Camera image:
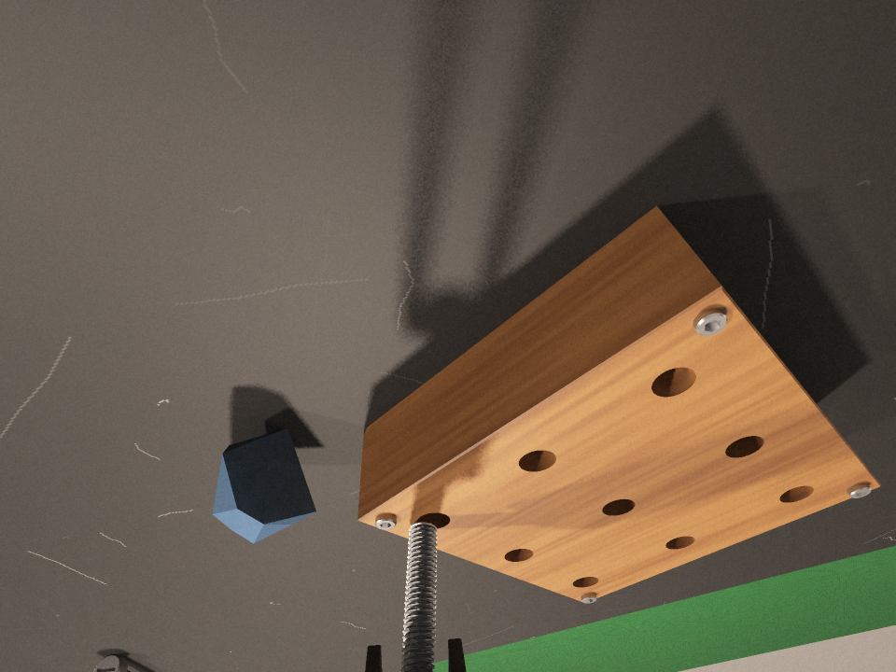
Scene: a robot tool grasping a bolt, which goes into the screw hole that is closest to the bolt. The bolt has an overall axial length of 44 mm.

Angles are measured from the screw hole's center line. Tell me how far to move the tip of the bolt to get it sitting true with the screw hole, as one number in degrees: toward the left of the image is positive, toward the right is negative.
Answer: 4.0°
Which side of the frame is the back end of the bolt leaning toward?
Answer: Left
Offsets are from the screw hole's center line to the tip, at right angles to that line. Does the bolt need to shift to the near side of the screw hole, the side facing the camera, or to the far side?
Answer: near
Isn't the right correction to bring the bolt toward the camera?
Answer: Yes
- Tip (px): [423, 528]
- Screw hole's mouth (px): [433, 521]
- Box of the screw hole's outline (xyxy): [416, 512, 450, 529]
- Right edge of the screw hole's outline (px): [450, 520]
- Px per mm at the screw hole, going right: 3.6
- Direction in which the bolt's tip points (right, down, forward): [0.00, -0.66, 0.75]
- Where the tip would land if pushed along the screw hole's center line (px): [423, 523]
